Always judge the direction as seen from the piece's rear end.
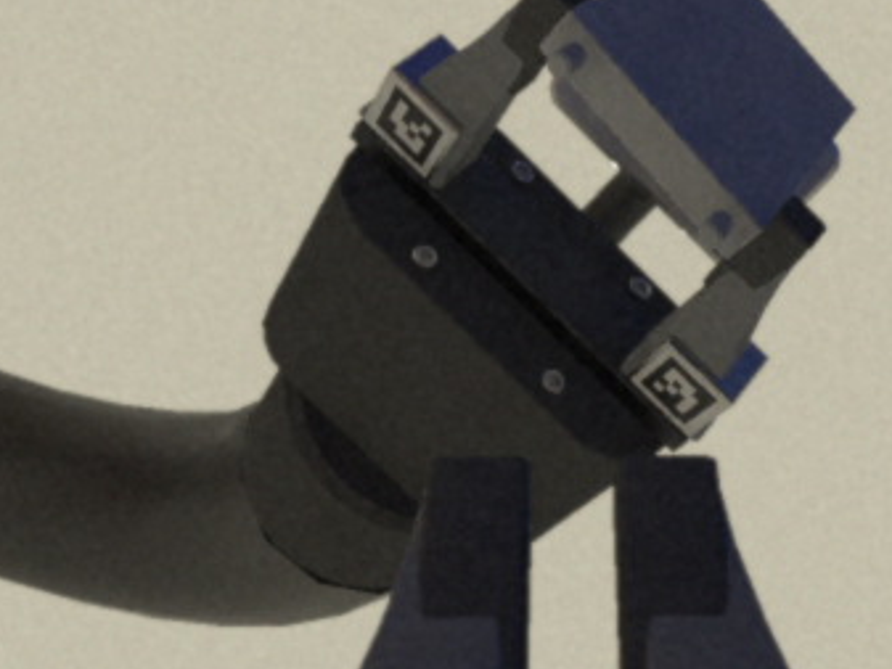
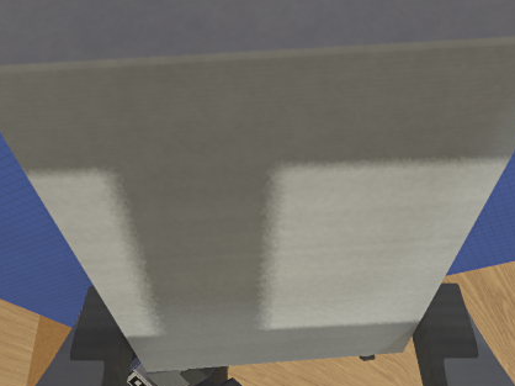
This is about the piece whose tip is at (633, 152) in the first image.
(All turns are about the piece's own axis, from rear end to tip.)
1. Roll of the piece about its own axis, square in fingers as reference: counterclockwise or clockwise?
Counterclockwise
